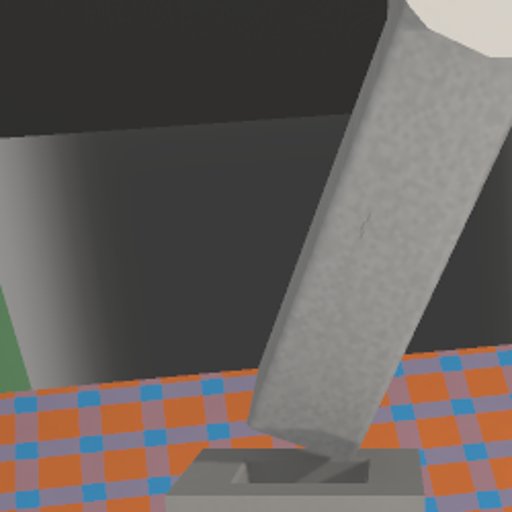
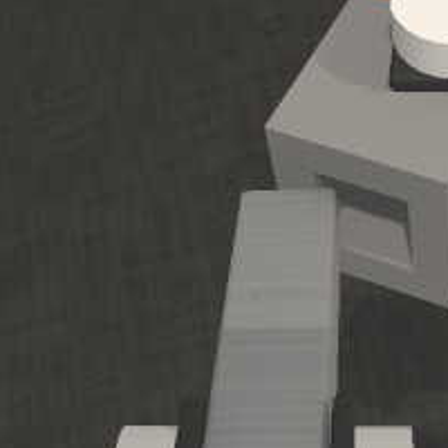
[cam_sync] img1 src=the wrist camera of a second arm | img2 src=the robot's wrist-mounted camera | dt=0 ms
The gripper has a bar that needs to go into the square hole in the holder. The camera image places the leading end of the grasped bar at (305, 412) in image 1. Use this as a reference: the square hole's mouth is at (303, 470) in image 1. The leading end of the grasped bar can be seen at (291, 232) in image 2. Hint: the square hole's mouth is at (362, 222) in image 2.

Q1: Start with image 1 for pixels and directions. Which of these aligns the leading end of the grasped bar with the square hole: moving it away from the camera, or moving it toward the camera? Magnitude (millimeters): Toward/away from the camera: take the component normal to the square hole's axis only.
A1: Toward, 7 mm
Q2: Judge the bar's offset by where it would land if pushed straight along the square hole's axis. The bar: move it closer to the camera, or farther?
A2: Closer
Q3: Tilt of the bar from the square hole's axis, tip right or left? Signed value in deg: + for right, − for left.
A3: -19.7
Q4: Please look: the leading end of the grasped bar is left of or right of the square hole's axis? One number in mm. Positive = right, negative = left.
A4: 0
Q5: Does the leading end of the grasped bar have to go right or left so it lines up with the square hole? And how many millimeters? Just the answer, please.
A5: 0 mm
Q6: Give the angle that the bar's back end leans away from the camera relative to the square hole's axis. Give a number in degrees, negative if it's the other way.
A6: -29.3
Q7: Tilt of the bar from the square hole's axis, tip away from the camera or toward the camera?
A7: Away
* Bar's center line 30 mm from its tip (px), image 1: (437, 97)
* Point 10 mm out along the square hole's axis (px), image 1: (300, 351)
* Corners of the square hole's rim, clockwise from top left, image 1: (248, 458), (366, 458), (363, 483), (234, 483)
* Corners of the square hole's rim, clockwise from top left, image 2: (312, 173), (405, 203), (410, 268), (323, 239)
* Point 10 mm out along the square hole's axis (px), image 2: (320, 292)
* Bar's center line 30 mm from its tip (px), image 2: (277, 396)
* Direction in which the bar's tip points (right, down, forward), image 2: [0.02, -0.65, 0.76]
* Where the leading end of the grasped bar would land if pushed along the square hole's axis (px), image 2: (308, 205)
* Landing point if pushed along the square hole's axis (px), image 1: (306, 456)
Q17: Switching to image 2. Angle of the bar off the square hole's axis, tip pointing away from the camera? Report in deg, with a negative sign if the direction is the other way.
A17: 32.4
